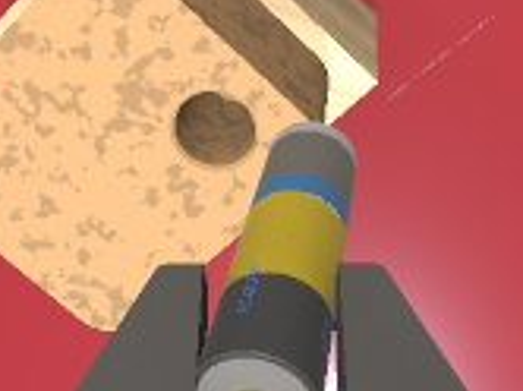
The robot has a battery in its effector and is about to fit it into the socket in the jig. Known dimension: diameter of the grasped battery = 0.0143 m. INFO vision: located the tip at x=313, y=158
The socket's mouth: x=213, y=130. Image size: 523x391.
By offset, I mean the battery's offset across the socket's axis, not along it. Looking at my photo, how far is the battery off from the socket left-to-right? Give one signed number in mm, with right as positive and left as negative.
+18.0 mm
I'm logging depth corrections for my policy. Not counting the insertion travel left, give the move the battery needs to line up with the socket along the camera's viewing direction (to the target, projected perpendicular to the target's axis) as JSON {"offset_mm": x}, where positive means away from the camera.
{"offset_mm": 9.6}
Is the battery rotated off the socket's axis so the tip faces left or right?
right
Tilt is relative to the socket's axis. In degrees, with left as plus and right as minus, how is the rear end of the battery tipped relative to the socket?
+3°
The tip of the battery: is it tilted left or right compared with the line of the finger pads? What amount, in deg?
10° right
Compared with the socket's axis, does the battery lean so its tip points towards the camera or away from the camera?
towards
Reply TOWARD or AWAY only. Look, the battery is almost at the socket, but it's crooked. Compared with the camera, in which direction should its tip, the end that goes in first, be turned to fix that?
AWAY
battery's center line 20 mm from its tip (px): x=295, y=233
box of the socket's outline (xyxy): [173, 93, 254, 167]
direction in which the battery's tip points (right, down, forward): [0.17, -0.40, 0.90]
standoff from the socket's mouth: 18.2 mm
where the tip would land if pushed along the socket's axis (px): x=319, y=110
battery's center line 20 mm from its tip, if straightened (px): x=304, y=227
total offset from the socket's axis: 20.4 mm
